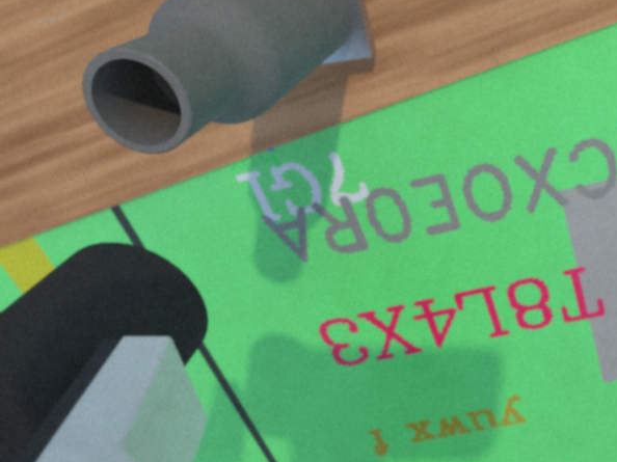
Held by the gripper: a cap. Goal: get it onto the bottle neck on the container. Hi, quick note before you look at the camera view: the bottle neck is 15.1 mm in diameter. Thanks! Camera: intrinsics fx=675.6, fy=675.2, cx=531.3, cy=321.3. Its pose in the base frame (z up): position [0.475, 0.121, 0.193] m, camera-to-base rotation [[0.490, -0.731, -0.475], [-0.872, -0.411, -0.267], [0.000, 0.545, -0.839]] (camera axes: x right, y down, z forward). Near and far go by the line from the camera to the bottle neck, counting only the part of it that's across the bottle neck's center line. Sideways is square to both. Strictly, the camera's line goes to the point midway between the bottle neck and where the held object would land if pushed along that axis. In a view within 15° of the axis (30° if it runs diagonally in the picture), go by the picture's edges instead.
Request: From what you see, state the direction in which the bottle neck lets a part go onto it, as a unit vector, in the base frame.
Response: [0.00, 0.00, -1.00]
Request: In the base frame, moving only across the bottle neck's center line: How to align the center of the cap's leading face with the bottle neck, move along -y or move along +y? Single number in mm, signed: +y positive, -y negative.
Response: 10.7
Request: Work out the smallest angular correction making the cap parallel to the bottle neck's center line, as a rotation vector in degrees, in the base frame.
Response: [0, 0, 0]
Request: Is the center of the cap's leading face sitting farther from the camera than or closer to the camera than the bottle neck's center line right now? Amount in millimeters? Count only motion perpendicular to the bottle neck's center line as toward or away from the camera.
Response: Farther, 17.3 mm
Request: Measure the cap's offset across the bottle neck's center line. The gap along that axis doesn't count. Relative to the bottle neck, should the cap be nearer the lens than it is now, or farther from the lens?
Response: Nearer
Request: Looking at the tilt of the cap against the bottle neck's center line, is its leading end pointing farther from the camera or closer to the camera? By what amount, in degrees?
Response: 0 degrees
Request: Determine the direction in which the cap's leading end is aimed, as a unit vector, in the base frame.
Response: [0.00, 0.00, -1.00]
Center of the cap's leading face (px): (135, 305)
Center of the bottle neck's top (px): (136, 103)
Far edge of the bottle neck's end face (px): (103, 133)
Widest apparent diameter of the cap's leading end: 158 px
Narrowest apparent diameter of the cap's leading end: 108 px
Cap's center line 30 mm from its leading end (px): (5, 443)
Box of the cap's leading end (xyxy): [60, 241, 208, 362]
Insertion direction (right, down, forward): [0.00, -0.54, 0.84]
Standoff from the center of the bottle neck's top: 12.1 mm
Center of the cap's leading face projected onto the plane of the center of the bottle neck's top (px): (171, 267)
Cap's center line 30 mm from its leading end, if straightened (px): (5, 443)
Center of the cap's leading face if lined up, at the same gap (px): (90, 129)
